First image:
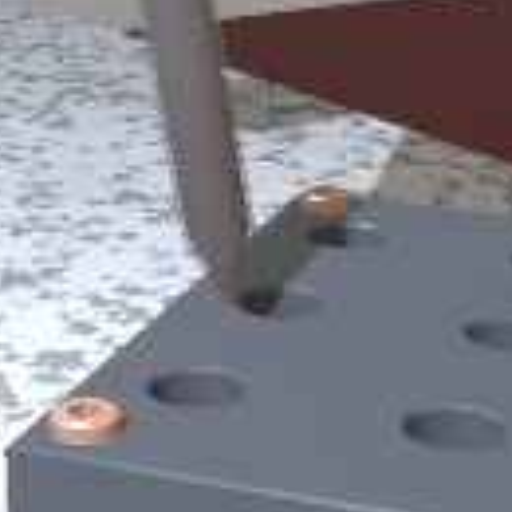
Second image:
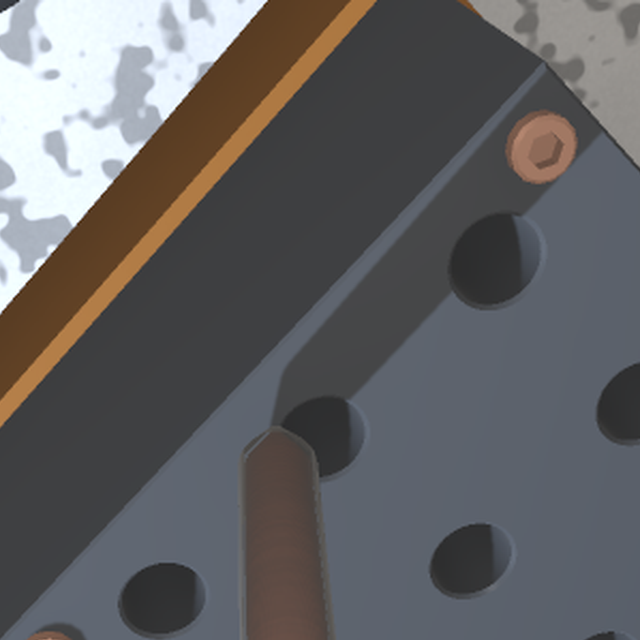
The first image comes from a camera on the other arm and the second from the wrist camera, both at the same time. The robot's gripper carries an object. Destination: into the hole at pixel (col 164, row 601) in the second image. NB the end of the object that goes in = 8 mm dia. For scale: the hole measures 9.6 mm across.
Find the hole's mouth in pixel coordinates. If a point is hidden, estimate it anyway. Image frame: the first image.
[197, 386]
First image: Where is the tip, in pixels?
[230, 295]
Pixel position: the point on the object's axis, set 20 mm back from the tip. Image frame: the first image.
[198, 124]
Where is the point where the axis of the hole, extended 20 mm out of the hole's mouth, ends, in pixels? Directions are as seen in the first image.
[198, 188]
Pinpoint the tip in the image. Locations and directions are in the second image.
[275, 434]
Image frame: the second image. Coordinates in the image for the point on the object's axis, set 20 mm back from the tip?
[281, 532]
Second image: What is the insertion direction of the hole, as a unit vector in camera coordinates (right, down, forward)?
[-0.19, -0.56, 0.81]
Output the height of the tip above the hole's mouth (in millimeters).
0.9
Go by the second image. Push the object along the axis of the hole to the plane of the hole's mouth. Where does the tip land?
[273, 430]
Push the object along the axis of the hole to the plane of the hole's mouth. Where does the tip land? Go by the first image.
[230, 303]
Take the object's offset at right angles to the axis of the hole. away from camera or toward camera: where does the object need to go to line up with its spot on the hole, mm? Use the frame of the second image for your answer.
away from camera, 15.8 mm
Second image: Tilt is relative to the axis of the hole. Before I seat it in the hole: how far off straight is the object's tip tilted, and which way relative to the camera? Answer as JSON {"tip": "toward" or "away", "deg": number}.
{"tip": "away", "deg": 3}
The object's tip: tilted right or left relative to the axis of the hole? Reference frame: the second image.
right
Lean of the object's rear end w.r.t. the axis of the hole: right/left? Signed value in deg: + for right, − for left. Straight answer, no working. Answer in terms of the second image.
-10
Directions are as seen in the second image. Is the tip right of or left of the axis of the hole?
right
